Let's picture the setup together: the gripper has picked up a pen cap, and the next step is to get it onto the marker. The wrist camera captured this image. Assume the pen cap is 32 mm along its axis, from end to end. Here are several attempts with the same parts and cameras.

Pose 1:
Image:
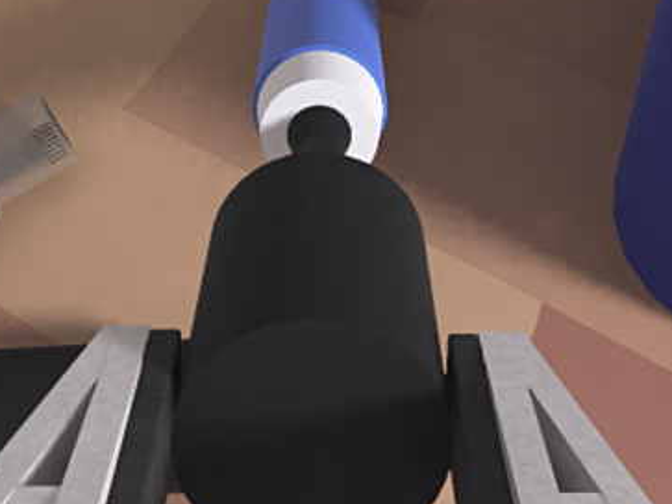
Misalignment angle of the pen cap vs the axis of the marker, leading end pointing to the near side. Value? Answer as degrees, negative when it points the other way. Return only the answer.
0
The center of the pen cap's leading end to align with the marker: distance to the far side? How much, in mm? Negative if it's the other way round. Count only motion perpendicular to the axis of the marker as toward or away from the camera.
0.0
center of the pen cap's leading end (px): [317, 250]

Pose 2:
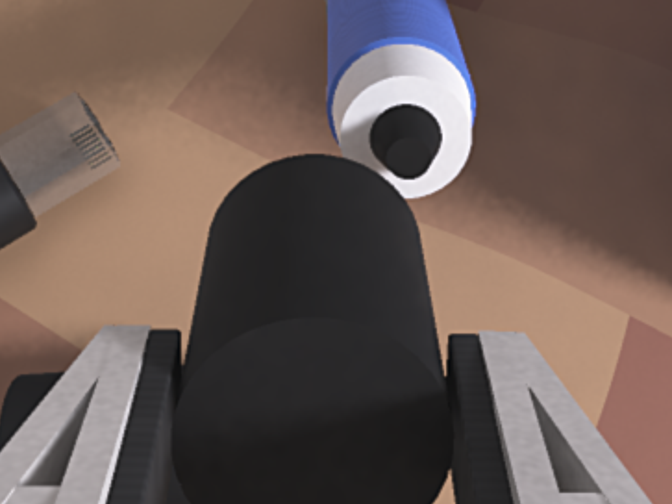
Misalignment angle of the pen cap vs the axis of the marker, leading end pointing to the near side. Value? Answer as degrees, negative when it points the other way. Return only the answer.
-1
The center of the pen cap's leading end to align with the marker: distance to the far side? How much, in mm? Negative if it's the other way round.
-5.3
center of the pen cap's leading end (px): [314, 252]

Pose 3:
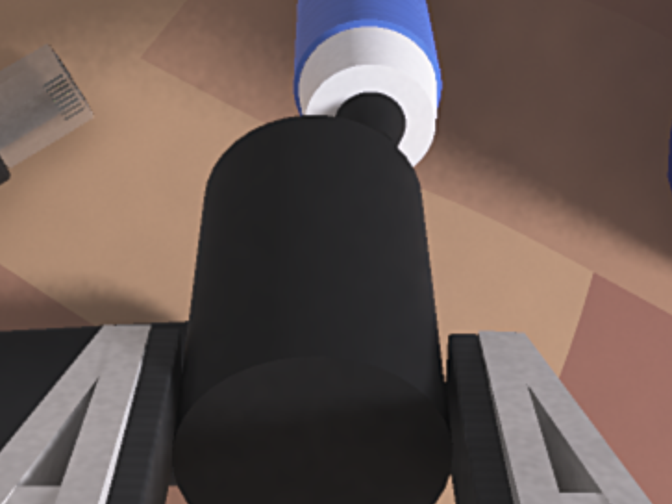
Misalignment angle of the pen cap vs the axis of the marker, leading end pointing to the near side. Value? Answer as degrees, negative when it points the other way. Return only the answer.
+7
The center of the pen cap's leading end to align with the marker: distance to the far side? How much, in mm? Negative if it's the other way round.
+0.2
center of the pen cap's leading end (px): [313, 205]

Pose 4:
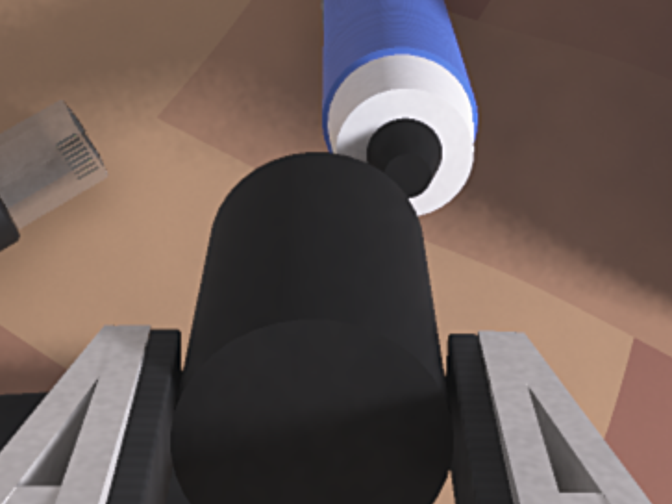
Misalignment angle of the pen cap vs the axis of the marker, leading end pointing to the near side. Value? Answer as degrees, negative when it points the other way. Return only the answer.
0
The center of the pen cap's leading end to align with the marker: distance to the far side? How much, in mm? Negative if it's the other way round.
-6.0
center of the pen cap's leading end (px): [316, 250]

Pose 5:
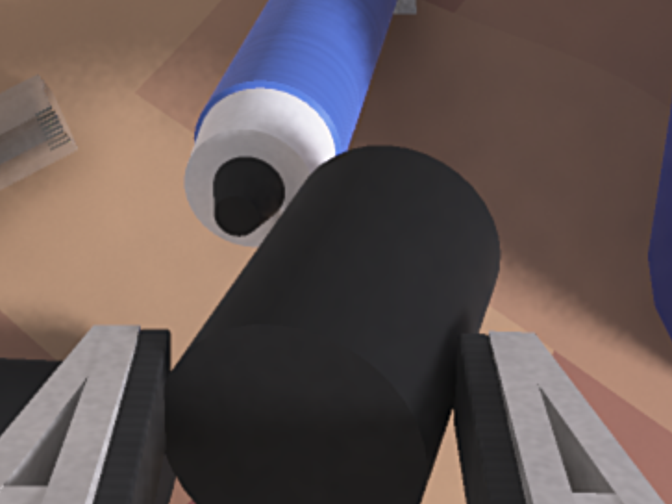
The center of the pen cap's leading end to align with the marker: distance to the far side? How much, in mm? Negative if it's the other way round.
+6.2
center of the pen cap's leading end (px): [393, 243]
